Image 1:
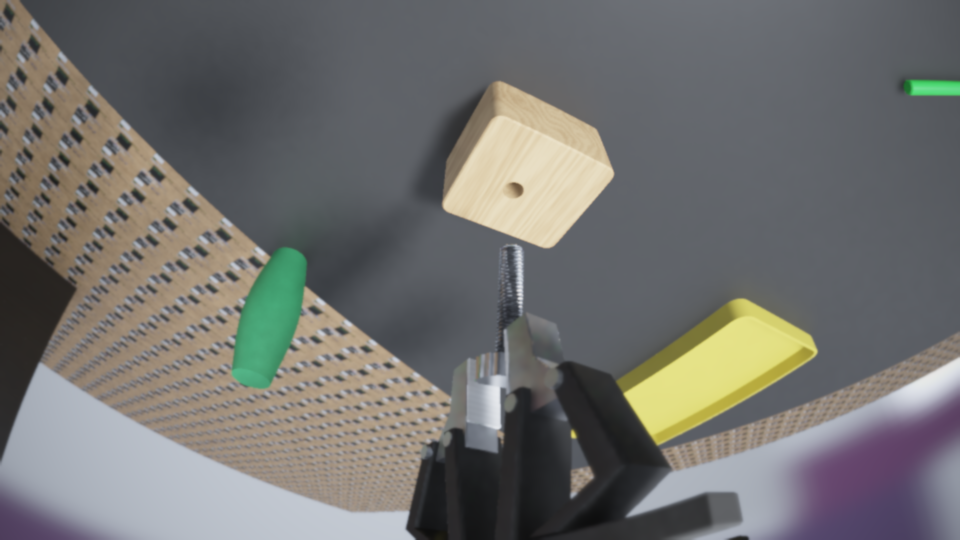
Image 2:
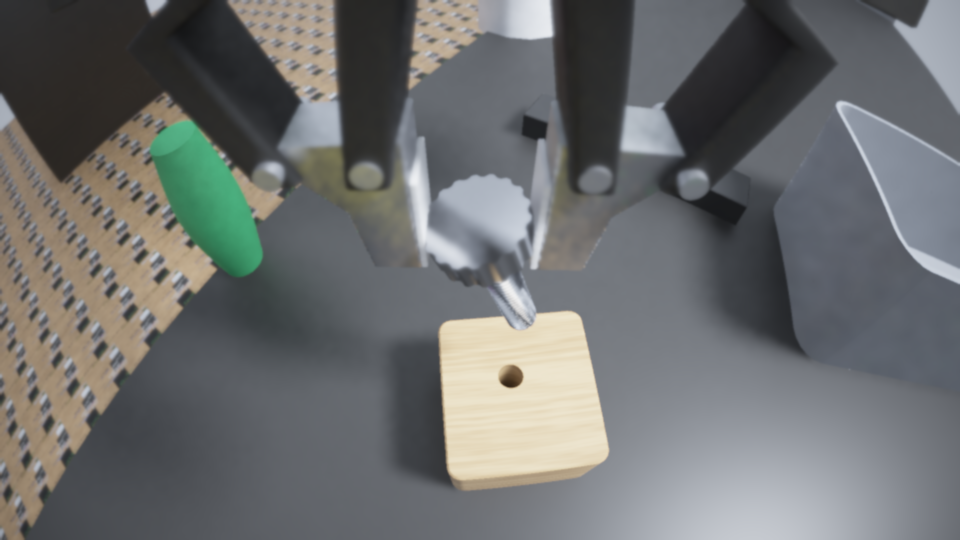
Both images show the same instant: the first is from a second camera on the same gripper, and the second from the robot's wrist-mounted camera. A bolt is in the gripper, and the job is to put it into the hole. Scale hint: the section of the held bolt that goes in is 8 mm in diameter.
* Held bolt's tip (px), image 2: (521, 316)
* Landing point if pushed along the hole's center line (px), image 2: (511, 367)
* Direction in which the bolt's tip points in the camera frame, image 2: [0.26, 0.46, 0.85]
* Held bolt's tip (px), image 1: (511, 249)
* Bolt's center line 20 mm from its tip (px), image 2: (504, 281)
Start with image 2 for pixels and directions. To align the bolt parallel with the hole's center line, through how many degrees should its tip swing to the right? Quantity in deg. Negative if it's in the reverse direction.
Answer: -14
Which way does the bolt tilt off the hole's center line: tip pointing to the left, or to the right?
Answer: Right
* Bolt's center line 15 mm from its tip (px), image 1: (510, 291)
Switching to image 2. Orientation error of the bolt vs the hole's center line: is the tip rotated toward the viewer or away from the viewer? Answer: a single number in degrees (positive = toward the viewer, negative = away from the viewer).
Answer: -9
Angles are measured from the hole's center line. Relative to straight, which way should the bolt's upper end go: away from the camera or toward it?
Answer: Its upper end should go away from the camera.
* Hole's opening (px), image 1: (513, 190)
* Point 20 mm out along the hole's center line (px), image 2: (516, 350)
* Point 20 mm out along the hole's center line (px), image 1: (516, 225)
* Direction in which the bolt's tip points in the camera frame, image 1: [0.06, -0.90, 0.42]
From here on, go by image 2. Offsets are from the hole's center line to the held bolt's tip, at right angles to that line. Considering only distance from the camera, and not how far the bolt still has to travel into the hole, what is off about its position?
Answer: It is too far from the camera
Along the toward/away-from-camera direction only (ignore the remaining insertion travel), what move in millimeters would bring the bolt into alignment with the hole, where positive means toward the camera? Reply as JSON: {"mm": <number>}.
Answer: {"mm": 3.1}
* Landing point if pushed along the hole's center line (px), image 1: (507, 186)
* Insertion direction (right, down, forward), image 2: [-0.01, 0.57, 0.82]
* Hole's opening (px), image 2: (510, 376)
